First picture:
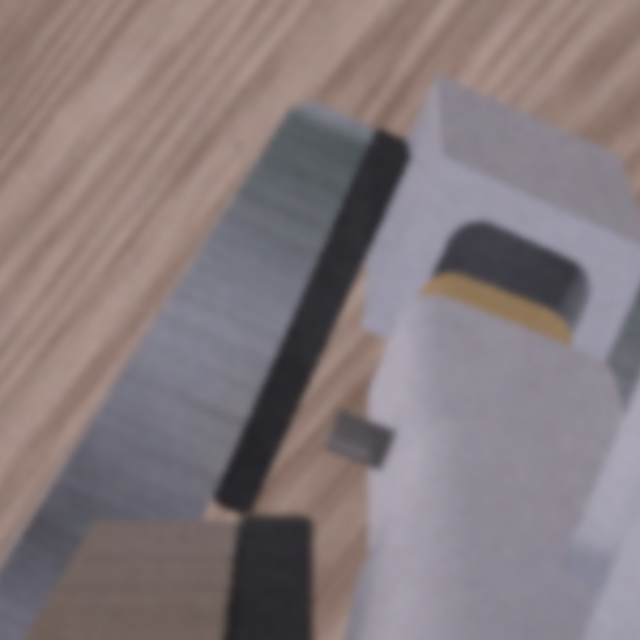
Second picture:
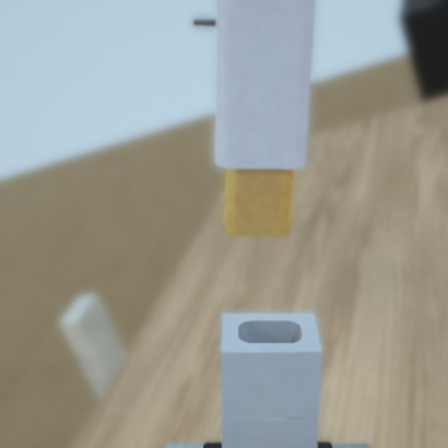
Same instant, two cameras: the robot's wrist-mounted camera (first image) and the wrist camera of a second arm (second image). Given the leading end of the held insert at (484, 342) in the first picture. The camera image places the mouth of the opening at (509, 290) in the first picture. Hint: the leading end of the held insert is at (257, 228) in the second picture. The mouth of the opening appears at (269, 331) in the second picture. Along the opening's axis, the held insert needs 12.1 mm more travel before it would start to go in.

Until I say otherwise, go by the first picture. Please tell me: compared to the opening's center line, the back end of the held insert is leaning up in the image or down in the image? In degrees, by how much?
Down, 1 deg

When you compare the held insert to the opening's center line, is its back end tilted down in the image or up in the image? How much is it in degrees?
Down, 1 deg

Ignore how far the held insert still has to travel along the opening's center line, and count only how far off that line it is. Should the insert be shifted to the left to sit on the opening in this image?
No

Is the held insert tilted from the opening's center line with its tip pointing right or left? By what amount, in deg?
Left, 1 deg

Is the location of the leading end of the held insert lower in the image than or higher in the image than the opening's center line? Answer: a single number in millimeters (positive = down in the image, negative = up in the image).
-0.6

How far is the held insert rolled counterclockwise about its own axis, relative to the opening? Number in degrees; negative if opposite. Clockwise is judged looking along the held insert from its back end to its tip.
2

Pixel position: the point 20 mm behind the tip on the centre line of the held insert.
(508, 497)

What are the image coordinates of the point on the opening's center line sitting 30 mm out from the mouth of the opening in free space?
(537, 484)

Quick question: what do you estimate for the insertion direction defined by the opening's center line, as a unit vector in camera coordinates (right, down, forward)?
[-0.01, -0.06, 1.00]

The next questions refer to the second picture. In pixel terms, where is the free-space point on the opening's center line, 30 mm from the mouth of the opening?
(275, 47)

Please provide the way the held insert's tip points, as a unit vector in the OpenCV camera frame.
[-0.03, 0.90, 0.43]

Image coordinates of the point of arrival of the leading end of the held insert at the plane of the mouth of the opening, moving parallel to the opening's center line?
(255, 331)

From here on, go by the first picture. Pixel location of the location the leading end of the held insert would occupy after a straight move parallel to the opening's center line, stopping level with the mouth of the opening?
(478, 276)
